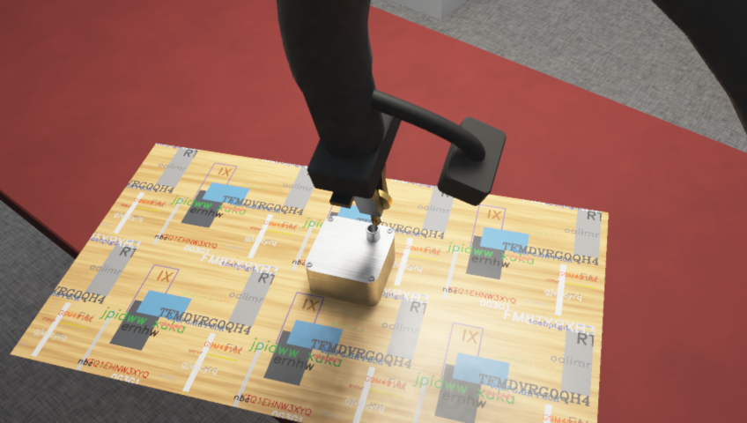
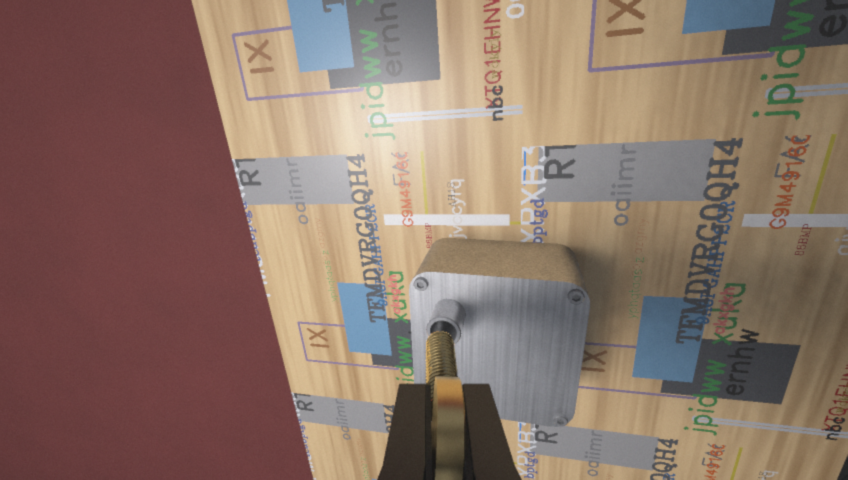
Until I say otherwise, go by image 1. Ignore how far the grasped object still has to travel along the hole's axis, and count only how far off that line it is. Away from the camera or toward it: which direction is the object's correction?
Away from the camera.

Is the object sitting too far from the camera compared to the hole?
No

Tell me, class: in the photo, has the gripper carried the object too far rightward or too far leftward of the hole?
It has carried it too far rightward.

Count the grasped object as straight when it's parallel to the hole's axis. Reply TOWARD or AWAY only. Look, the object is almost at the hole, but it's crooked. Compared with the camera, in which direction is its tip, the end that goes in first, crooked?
AWAY
